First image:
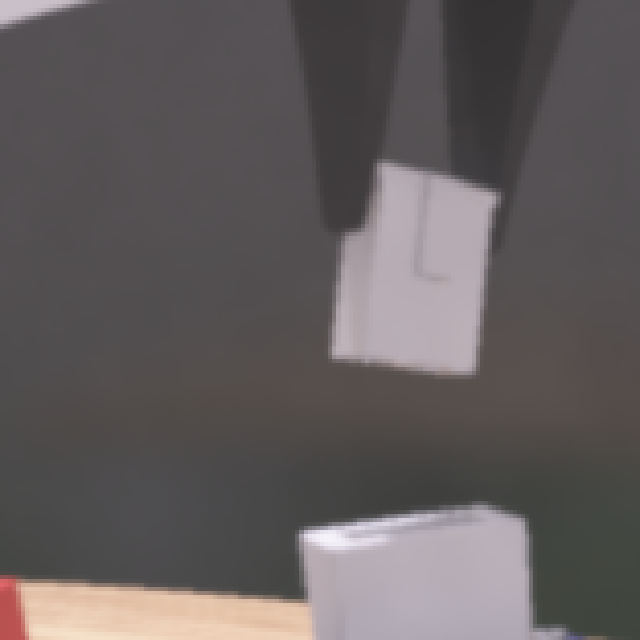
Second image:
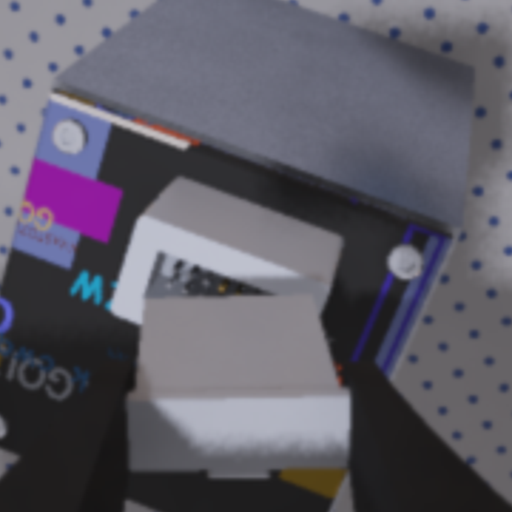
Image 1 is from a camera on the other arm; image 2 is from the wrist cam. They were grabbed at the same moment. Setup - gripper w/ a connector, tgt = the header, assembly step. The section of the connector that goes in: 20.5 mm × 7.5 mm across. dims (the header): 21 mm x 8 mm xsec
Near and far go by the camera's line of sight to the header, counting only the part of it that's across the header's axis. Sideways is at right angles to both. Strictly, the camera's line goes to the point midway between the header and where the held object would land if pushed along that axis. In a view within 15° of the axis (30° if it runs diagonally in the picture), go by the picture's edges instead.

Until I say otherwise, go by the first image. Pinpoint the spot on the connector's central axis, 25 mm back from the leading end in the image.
(420, 204)
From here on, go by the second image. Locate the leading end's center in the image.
(227, 324)
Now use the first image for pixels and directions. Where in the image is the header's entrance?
(411, 526)
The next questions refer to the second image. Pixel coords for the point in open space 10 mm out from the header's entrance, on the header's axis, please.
(203, 324)
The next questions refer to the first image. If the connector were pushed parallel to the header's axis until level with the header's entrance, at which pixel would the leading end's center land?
(418, 516)
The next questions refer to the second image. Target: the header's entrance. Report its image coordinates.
(217, 299)
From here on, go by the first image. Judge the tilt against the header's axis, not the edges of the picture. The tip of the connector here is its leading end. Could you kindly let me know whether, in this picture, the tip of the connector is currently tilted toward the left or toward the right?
The tip is tilted toward the left.
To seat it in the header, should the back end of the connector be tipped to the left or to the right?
left
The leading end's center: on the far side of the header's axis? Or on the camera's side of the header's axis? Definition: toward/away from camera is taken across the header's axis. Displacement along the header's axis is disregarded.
Far side
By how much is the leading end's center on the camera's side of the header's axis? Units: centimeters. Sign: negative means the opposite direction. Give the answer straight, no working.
-0.80
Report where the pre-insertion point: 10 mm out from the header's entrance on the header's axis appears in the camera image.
(405, 459)
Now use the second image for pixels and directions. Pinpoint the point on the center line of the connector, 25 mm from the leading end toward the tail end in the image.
(236, 417)
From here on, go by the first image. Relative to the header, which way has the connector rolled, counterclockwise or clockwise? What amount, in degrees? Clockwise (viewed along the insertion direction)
Counterclockwise, 19°
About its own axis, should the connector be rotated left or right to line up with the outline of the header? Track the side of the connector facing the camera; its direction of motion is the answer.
Left
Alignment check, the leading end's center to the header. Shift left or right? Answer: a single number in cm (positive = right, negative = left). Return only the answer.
-0.11
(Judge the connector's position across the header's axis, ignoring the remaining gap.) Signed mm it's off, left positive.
-1.1 mm
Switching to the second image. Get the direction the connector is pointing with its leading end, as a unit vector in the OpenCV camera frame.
[0.03, -0.41, 0.91]
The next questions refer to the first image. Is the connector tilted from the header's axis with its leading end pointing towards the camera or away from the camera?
Towards
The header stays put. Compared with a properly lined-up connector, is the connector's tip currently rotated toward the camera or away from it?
The tip is rotated 7° toward the camera.
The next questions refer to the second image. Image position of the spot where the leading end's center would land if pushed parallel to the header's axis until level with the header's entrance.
(256, 265)
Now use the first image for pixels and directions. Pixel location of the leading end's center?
(404, 365)
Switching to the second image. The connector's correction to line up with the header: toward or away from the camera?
Away
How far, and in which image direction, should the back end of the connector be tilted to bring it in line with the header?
12° to the left
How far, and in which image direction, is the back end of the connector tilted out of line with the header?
12° to the right
